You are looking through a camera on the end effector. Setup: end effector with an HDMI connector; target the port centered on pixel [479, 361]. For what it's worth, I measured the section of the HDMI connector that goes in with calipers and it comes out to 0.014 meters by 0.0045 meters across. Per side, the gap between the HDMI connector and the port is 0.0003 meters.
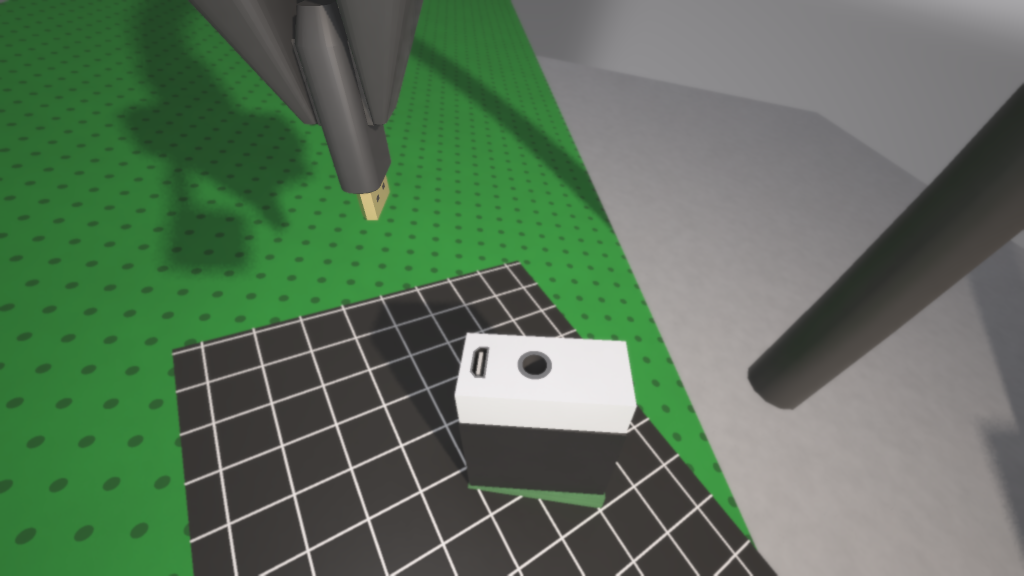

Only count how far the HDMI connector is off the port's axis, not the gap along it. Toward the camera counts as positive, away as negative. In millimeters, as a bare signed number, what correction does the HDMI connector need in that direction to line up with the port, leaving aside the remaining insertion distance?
-3.5
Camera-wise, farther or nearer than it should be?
Nearer
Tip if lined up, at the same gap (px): [463, 188]
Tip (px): [375, 206]
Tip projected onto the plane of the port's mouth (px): [422, 380]
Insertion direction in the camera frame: [0.00, 0.73, 0.68]
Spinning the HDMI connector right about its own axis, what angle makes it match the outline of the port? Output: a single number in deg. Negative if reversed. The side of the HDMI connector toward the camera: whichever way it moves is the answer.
-4
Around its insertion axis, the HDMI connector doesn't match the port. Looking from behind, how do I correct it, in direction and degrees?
Clockwise by 4°
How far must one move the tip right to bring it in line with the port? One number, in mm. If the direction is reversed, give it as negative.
24.5
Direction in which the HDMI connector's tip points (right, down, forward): [0.00, 0.73, 0.68]
